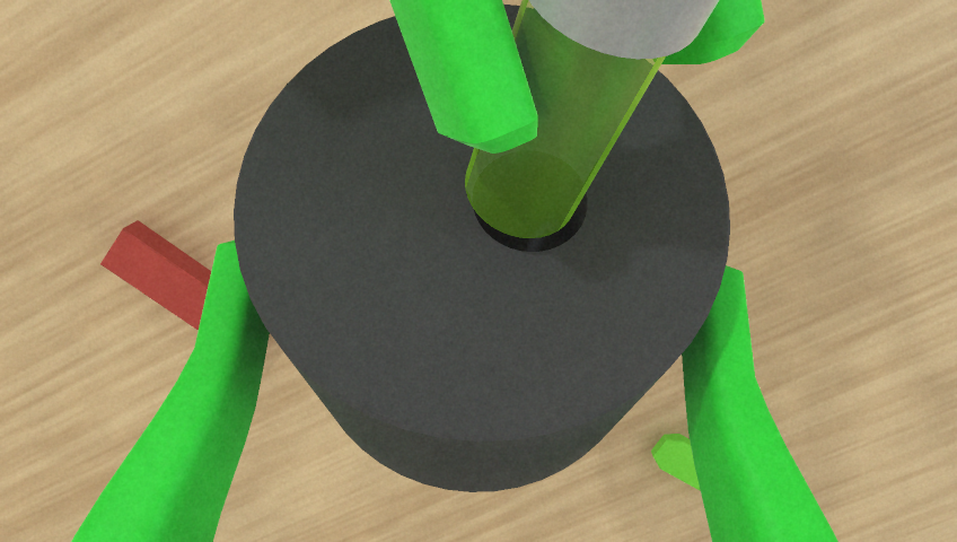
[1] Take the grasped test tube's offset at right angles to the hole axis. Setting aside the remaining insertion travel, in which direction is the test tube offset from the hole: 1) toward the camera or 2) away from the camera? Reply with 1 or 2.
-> 1
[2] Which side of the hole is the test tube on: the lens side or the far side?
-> the lens side
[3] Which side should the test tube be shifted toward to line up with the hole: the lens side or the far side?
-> the far side
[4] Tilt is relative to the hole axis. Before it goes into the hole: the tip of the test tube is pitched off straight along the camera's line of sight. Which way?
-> Toward the lens
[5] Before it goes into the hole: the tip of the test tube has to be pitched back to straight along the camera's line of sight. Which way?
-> Away from the lens
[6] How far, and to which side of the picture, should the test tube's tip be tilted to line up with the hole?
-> 10° to the right
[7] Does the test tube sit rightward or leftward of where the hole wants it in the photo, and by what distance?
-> Leftward, 1.5 mm
